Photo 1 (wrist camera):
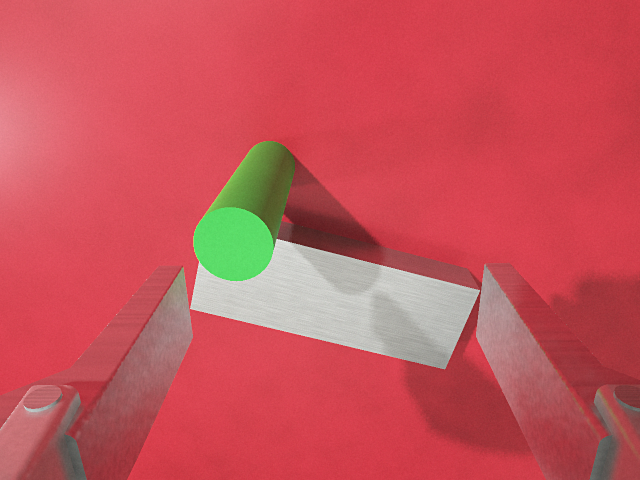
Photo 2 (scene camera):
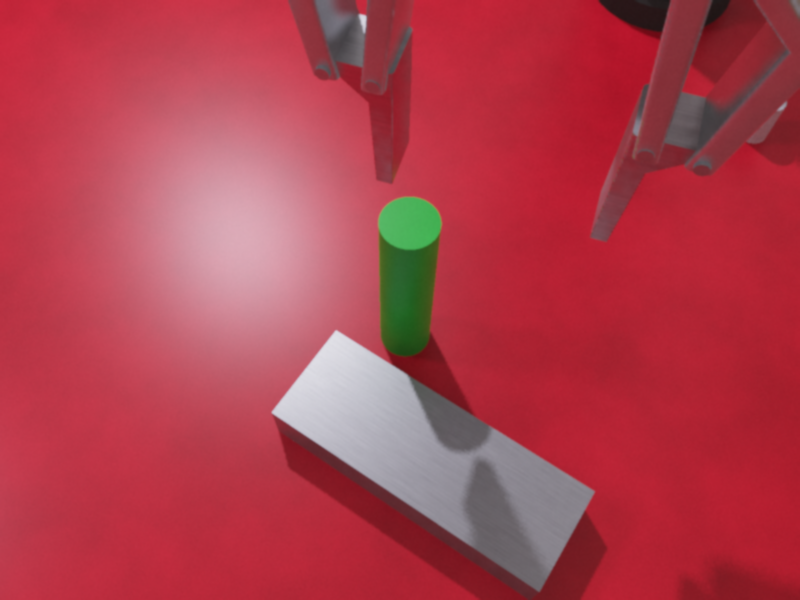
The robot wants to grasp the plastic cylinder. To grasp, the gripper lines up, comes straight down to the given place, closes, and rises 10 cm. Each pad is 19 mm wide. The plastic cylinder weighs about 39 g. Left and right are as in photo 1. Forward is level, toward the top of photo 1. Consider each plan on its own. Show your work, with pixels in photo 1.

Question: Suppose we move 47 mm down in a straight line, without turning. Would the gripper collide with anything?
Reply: Path of the gripper's tip: (333, 302) to (332, 228)
Height above the table: 131 mm to 84 mm
After 35 mm, a finger hits the plastic cylinder at (216, 213).
Answer: Yes.

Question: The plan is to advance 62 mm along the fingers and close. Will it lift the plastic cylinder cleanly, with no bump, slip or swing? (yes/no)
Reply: Open fingertips: (235, 213) and (429, 211)
Their height above the table: 69 mm
Way in: a finger hits the plastic cylinder at (215, 213).
Answer: no

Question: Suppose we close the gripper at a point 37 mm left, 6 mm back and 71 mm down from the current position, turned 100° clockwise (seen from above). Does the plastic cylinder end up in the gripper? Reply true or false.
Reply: Open fingertips: (222, 296) and (239, 127)
Their height above the table: 60 mm
Way in: clear.
The fingers overlap it by 37 mm from their tips.
Width at the pads: 25 mm
Once gripped, the pads press on it head-on.
Weight: about 39 g
Center of mass: (256, 196), 6 mm horizontally from the middle of where it's gripped
The pads can hold that.
Answer: true

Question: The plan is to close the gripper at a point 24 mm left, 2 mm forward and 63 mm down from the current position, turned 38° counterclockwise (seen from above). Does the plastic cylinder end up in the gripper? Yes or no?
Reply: Open fingertips: (193, 259) and (338, 144)
Their height above the table: 68 mm
Way in: clear.
The fingers overlap it by 28 mm from their tips.
Width at the pads: 25 mm
Once gripped, the pads press on it head-on.
Weight: about 39 g
Center of mass: (256, 196), 1 mm horizontally from the middle of where it's gripped
The pads can hold that.
Answer: Yes

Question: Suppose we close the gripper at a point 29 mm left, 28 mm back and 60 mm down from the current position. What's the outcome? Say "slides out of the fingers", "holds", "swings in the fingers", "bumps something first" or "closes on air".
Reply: Open fingertips: (162, 285) and (345, 284)
Their height above the table: 71 mm
Way in: clear.
Between the pads: nothing. They close 5 mm to the side of it.
Answer: closes on air

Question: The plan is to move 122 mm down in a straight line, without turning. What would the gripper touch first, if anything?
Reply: Path of the gripper's tip: (333, 302) to (331, 169)
Height above the table: 131 mm to 9 mm
After 36 mm, a finger hits the plastic cylinder at (216, 213).
Answer: The plastic cylinder
